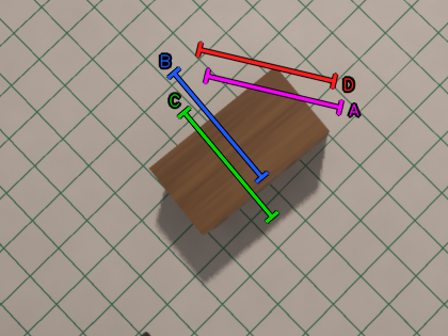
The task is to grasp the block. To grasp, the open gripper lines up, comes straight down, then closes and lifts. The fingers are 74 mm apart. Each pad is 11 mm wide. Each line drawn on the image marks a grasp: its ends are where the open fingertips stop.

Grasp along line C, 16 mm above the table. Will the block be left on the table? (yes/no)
no
